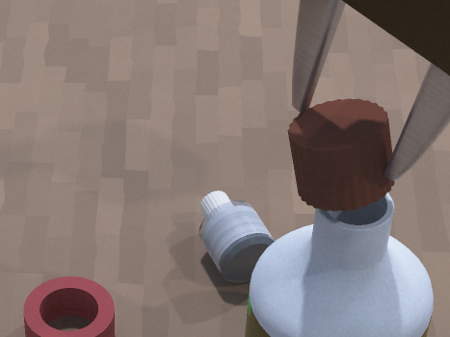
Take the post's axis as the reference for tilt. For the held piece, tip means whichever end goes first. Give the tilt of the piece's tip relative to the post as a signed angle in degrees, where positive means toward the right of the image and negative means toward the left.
+14°
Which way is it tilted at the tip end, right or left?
right
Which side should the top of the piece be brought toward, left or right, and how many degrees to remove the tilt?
Right, 14°
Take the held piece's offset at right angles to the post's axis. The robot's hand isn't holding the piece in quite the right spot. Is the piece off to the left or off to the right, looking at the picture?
It's off to the left.
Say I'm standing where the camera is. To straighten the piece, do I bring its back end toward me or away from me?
Toward
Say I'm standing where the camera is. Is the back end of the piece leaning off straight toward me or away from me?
Away
